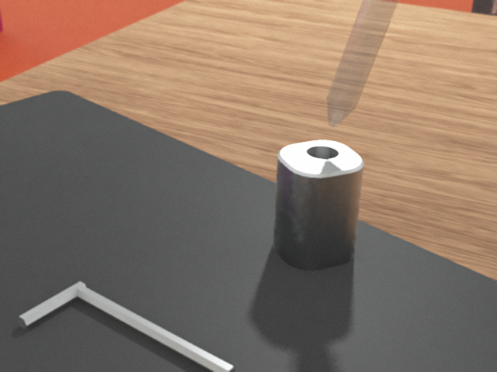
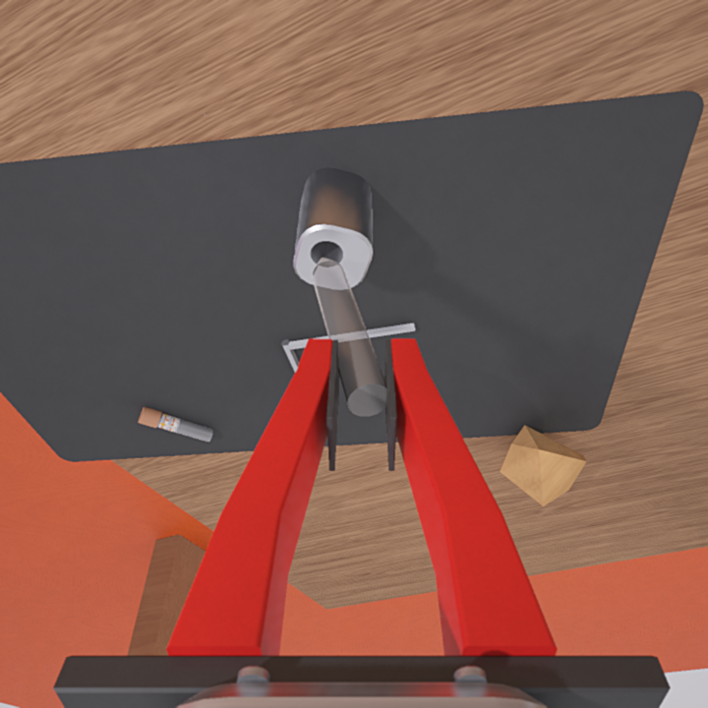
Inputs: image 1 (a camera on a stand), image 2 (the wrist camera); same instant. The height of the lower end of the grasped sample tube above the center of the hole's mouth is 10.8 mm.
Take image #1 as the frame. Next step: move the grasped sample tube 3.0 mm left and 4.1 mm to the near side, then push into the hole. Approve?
Not yet. Tilt the grasped sample tube's back end 15° left, pivoting on its tip. Then make that move, and guide it straight in.
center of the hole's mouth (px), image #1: x=322, y=152
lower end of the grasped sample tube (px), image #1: x=332, y=125
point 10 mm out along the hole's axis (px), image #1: x=324, y=130
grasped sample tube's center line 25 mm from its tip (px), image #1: x=352, y=72
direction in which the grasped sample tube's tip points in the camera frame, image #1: [-0.28, 0.83, 0.49]
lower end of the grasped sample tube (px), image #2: x=323, y=260
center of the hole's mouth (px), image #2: x=326, y=254
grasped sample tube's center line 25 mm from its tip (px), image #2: x=334, y=293
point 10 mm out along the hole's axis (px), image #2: x=325, y=269
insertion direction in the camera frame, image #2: [0.00, -0.74, 0.67]
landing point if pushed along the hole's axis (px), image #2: x=324, y=244
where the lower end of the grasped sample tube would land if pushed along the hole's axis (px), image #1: x=330, y=148
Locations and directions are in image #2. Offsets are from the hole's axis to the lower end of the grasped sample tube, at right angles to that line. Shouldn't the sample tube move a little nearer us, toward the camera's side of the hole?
No
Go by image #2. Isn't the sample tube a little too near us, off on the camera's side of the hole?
Yes
